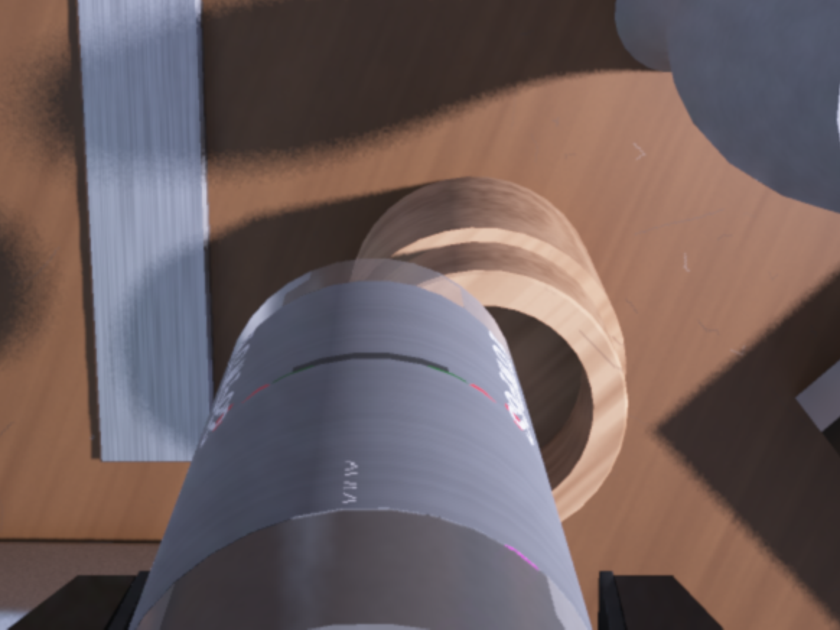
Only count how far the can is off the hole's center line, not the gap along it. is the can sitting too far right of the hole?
no

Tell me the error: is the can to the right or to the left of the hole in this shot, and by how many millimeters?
To the left, 13 millimeters

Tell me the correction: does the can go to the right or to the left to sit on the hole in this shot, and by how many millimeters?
To the right, 13 millimeters

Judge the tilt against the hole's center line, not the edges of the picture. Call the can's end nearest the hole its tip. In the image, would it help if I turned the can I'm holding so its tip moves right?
Yes

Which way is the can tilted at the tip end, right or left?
Left

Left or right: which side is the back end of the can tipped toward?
Right

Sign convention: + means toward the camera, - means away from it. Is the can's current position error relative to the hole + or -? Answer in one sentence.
The error is +.

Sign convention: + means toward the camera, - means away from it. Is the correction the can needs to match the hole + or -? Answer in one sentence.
The correction is -.
